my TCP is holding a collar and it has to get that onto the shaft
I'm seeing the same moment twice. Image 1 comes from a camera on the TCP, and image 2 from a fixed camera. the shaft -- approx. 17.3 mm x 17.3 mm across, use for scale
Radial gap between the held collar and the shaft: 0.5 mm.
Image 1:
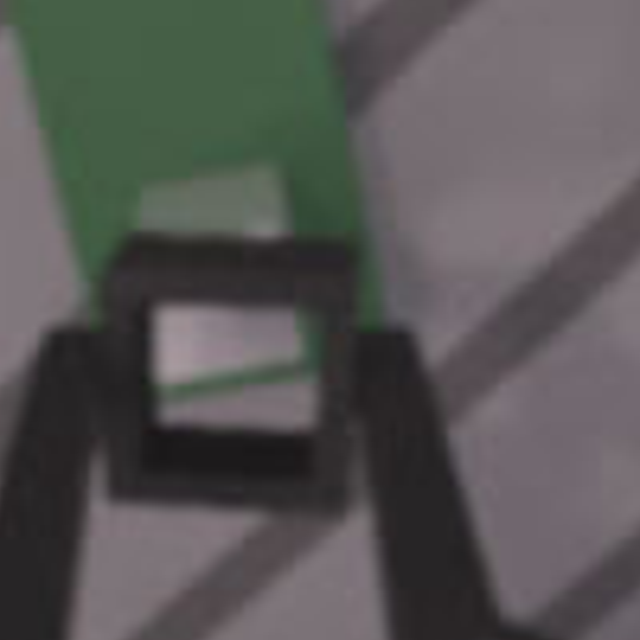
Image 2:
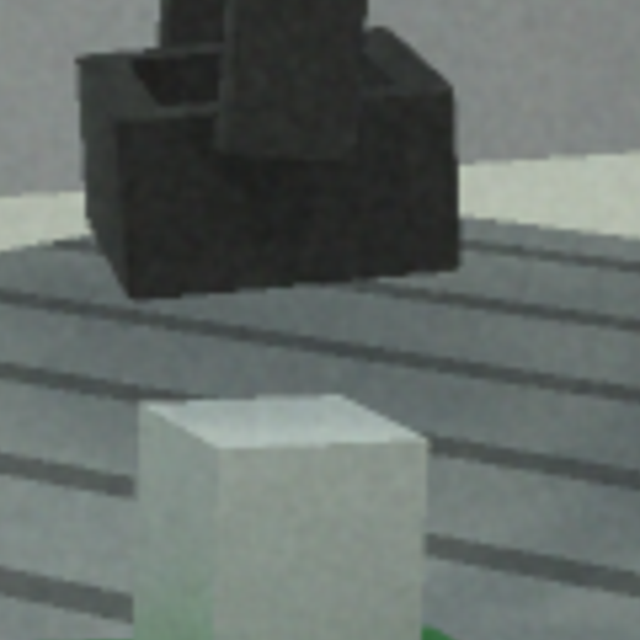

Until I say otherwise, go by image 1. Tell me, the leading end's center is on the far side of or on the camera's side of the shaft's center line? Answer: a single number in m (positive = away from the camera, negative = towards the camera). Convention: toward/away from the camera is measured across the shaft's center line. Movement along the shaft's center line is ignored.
-0.001

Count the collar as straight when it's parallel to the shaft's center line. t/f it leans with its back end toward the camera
true

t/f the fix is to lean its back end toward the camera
false

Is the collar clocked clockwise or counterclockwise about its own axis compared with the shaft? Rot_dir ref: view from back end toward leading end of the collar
clockwise

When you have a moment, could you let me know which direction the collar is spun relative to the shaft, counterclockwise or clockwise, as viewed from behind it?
Clockwise

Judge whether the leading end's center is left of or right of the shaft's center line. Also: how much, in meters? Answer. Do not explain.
right, 0.003 m

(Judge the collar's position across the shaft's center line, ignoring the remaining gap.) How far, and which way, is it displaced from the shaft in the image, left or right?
3 mm right

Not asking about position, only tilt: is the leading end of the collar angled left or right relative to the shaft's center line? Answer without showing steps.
right

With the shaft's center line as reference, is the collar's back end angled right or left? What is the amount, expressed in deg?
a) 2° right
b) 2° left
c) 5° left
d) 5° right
c
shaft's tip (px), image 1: [215, 306]
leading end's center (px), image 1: [240, 348]
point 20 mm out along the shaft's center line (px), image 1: [206, 382]
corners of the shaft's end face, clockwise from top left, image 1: [126, 252], [272, 224], [302, 358], [161, 383]
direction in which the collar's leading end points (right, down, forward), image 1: [0.12, -0.33, 0.94]
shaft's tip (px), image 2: [280, 421]
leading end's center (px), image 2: [267, 246]
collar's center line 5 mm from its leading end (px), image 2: [264, 185]
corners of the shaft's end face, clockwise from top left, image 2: [139, 403], [339, 395], [428, 439], [218, 448]
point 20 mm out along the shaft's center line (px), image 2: [289, 171]
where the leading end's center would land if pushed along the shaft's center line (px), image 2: [261, 412]
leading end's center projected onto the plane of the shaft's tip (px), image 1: [244, 299]

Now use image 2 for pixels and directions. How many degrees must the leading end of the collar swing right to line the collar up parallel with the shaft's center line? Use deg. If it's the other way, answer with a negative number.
-5

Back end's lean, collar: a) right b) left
b
